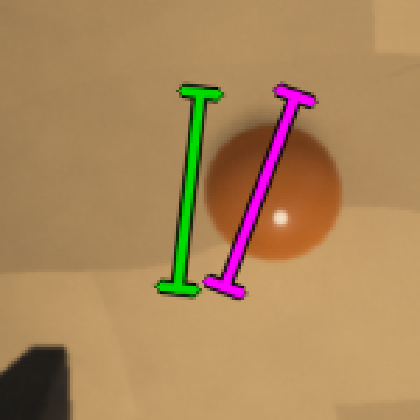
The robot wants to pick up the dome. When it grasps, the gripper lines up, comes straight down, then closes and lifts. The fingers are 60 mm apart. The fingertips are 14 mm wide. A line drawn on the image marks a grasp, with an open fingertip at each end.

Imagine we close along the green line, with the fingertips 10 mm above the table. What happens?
The fingers miss it, and close on air.
